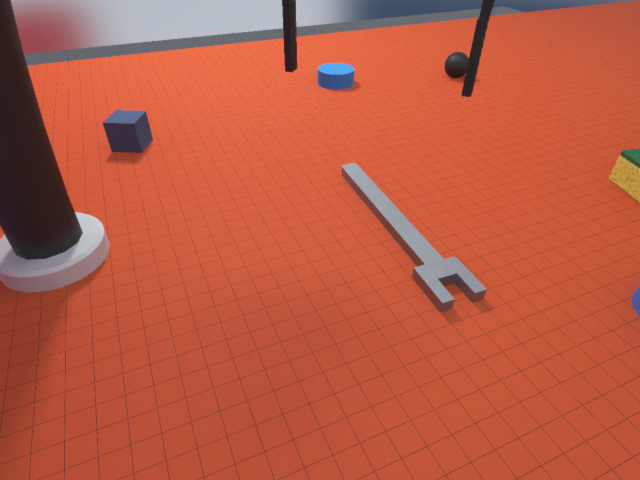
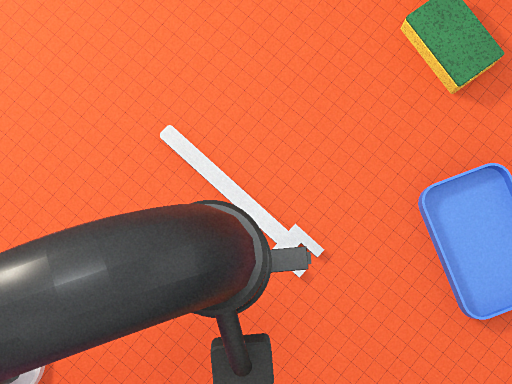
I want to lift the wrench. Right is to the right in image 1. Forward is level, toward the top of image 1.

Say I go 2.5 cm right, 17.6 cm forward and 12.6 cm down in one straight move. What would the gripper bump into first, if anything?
Nothing
